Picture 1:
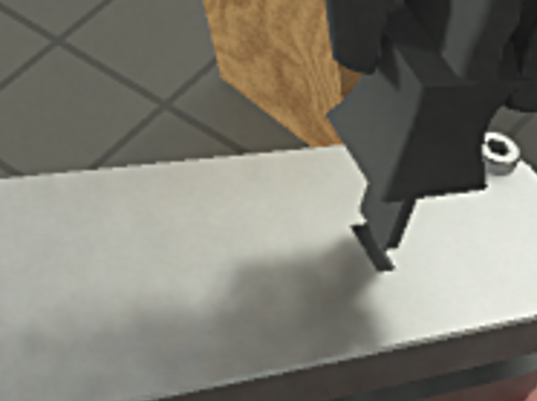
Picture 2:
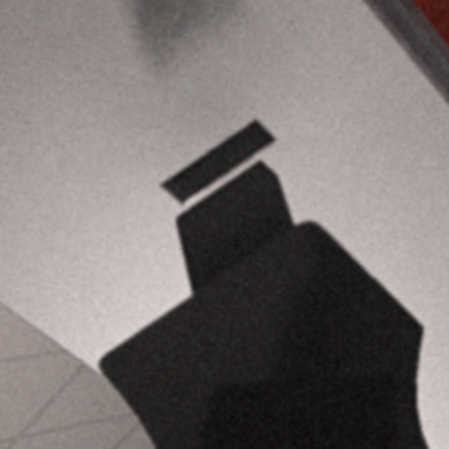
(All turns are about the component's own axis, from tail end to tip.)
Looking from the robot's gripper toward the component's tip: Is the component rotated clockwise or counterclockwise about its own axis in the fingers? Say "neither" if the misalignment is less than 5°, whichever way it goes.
counterclockwise

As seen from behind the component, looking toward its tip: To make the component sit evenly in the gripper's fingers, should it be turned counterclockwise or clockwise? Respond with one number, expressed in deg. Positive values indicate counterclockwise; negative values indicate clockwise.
-26

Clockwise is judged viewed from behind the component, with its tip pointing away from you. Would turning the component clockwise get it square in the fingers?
yes

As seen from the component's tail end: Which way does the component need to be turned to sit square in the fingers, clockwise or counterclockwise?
clockwise
